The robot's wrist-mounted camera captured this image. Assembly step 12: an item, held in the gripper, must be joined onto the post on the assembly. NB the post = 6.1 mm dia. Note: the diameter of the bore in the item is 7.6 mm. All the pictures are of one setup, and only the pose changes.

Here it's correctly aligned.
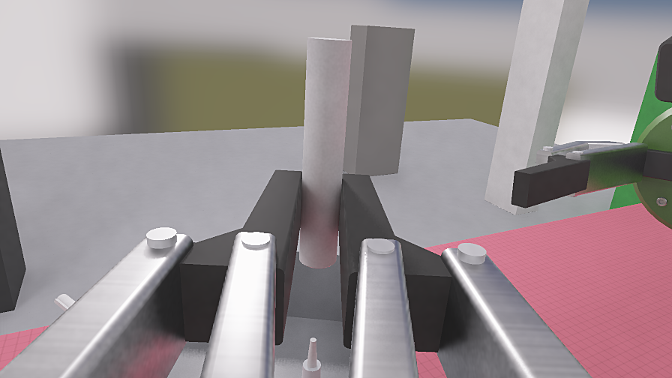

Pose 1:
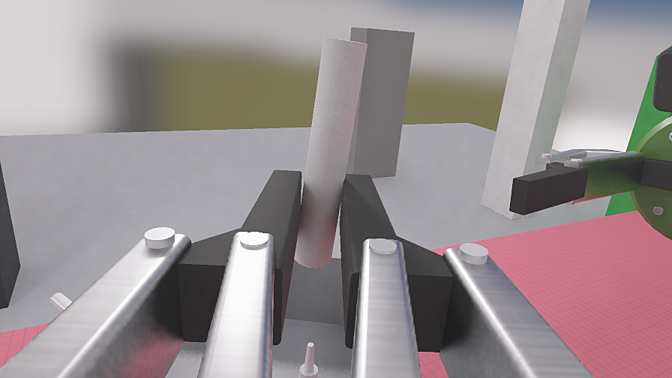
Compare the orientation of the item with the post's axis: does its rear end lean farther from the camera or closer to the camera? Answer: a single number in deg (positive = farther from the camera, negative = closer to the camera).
0.8
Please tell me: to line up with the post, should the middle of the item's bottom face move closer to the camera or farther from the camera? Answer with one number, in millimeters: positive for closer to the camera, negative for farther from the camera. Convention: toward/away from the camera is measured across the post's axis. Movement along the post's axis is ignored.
0.1
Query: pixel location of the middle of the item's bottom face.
[312, 259]

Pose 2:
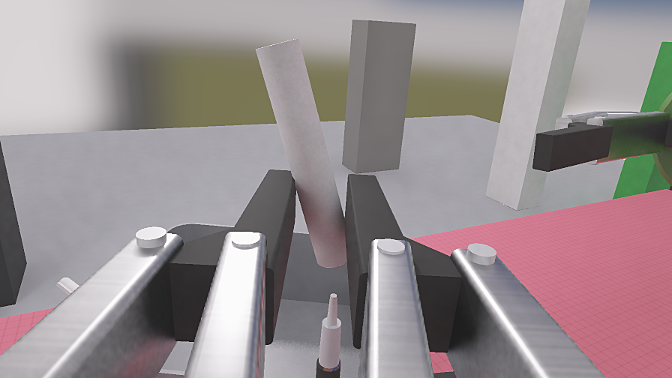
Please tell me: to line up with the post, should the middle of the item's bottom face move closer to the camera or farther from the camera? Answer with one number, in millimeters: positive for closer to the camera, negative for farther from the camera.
1.3
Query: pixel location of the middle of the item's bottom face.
[335, 257]

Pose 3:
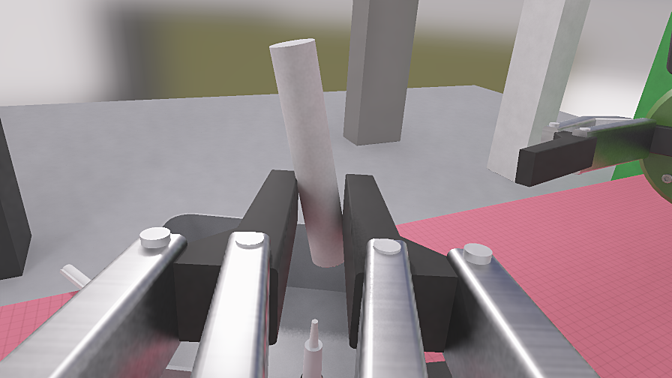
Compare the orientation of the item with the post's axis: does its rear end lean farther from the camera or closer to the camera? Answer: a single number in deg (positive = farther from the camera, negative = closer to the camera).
-0.5
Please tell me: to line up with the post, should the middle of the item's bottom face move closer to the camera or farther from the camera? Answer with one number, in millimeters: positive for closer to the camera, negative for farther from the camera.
0.2
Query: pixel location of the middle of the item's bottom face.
[330, 257]

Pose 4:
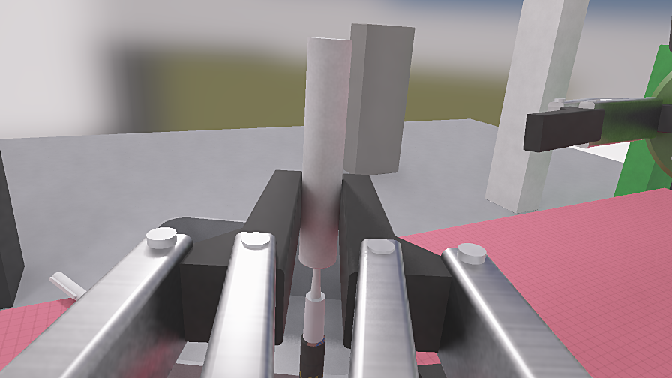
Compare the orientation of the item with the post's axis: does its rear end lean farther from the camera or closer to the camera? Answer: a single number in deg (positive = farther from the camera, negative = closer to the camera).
0.4
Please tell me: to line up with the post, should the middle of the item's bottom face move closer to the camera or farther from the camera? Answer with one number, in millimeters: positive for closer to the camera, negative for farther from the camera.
-0.1
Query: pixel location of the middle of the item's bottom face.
[317, 259]

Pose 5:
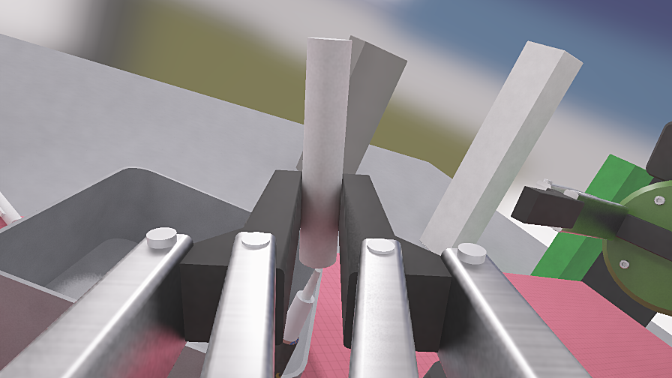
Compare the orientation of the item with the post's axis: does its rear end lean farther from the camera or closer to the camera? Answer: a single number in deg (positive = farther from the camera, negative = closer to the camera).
-4.7
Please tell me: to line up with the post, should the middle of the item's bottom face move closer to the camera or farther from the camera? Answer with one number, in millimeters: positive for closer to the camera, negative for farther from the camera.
-1.1
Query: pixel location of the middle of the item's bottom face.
[317, 259]

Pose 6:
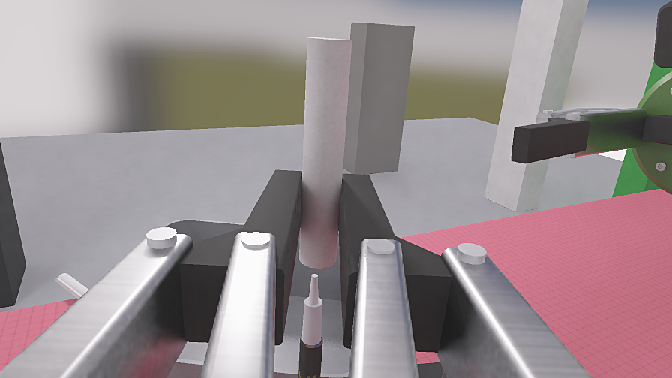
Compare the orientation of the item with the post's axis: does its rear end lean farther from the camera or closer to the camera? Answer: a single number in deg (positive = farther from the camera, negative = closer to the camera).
0.0
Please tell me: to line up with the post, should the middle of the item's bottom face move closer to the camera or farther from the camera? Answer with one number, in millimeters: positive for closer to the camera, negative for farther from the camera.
-7.7
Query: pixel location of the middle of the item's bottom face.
[317, 259]

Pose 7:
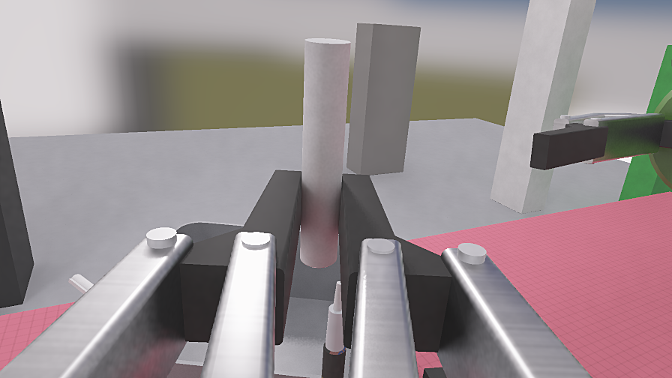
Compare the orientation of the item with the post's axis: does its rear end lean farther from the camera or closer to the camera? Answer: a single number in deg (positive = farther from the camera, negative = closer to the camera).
-4.2
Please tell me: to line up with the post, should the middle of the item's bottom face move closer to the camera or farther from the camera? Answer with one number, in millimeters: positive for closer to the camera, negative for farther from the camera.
-6.4
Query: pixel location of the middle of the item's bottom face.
[318, 257]
